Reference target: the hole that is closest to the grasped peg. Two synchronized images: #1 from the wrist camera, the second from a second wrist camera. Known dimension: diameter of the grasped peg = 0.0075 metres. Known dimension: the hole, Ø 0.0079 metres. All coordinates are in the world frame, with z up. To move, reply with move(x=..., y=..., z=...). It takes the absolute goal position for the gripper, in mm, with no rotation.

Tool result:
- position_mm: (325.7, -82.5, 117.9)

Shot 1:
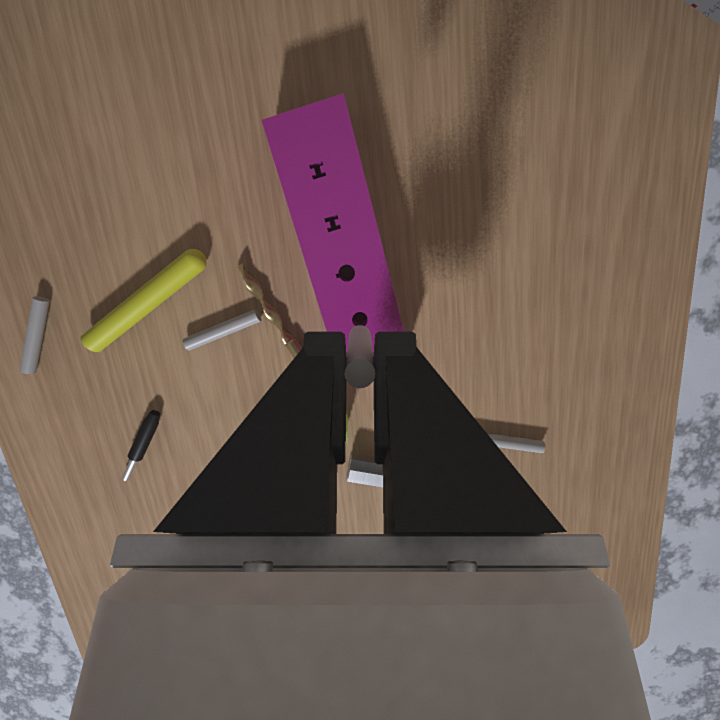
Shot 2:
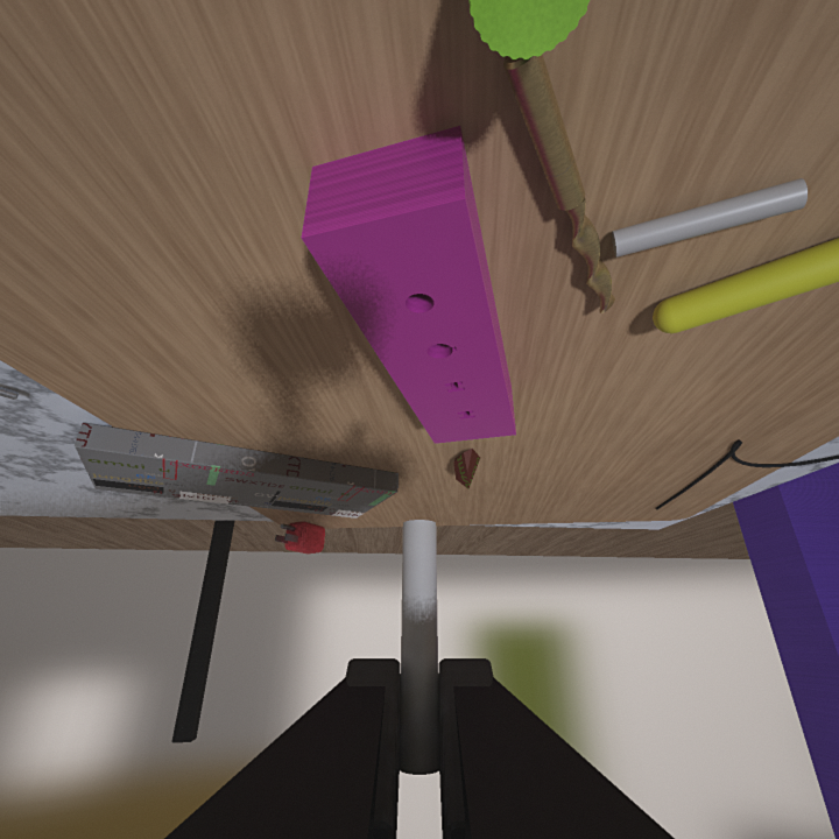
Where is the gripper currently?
(325.7, -82.5, 117.9)
